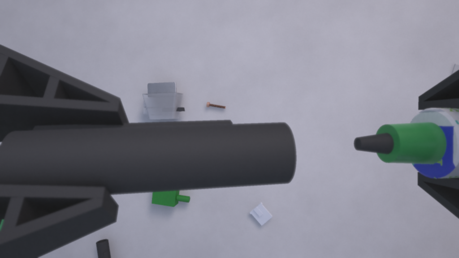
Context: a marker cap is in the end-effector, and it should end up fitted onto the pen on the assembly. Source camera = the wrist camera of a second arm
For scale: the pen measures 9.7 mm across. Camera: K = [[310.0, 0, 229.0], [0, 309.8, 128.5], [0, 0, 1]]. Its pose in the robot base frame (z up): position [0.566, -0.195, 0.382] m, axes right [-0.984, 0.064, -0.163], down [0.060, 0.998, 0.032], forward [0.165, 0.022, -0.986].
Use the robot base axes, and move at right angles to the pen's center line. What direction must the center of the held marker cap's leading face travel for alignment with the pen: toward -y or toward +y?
-y
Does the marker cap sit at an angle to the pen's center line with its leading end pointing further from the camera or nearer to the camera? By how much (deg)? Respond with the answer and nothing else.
nearer, 1.0°
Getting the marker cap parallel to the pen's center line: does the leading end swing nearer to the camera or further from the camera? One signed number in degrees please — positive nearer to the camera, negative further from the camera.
-1.0
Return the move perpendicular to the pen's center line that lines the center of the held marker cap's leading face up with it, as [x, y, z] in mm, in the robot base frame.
[-1.2, -2.0, 3.0]
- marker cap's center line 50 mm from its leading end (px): (44, 164)
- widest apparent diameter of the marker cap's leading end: 61 px
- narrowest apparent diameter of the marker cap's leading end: 20 px
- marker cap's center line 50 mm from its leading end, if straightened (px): (42, 156)
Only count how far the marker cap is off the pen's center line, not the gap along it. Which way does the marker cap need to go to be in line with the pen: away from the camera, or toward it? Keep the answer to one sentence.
It needs to go toward the camera.
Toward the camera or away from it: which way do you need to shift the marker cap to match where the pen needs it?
Toward
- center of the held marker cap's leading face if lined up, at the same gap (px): (291, 144)
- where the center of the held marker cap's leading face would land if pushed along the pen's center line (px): (349, 151)
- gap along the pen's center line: 15 mm
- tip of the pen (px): (357, 143)
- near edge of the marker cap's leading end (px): (296, 152)
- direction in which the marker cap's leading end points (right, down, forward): [0.99, -0.04, 0.15]
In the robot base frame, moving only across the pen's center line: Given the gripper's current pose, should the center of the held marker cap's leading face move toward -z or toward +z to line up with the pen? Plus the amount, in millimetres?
+z, 3 mm
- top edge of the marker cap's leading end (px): (284, 122)
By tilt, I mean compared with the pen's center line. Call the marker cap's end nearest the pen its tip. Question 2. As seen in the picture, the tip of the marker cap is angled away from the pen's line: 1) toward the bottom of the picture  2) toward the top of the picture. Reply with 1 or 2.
2
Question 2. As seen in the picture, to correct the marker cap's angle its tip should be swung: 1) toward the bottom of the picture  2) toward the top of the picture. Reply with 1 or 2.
1
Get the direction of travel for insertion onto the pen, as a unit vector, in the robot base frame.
[-0.94, 0.06, -0.32]
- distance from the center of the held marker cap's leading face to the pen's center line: 4 mm
